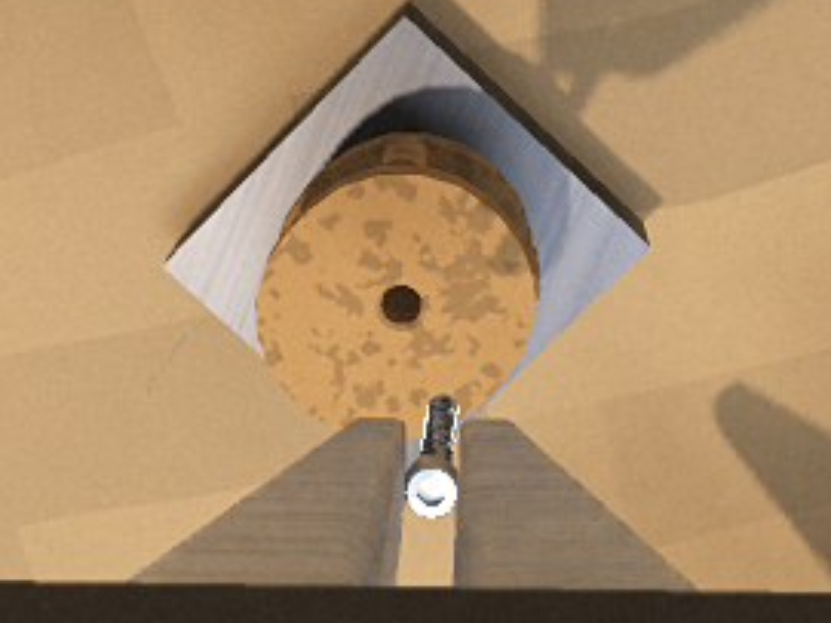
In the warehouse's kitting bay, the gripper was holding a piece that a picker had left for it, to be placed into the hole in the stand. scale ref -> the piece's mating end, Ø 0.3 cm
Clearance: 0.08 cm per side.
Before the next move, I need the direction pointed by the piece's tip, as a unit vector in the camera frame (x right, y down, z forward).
[0.06, -0.09, 0.99]

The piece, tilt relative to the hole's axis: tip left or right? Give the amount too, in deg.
1° right

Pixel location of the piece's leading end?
[443, 407]

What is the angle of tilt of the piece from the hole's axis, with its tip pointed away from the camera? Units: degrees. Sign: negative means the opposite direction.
6

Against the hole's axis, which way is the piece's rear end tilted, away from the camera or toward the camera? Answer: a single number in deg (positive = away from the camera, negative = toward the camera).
-6

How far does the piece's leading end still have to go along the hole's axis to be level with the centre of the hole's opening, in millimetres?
22.1 mm

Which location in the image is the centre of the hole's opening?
[401, 306]

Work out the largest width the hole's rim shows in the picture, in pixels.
42

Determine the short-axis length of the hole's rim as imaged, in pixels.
39

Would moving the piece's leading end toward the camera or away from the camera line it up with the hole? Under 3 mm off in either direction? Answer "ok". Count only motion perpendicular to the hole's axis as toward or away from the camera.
ok

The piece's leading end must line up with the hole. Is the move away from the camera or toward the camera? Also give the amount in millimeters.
1.3 mm toward

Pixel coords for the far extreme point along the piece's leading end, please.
[441, 422]

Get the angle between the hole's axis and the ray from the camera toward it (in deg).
21

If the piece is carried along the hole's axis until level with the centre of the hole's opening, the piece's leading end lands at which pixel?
[450, 324]

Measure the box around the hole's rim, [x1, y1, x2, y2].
[380, 286, 421, 326]

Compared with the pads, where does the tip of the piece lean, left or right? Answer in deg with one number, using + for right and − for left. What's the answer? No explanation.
1

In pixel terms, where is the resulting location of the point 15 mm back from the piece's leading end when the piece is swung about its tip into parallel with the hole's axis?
[437, 478]

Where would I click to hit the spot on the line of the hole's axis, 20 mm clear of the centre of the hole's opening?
[389, 378]

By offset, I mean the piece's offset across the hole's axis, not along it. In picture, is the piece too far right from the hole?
Yes

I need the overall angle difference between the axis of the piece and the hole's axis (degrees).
6
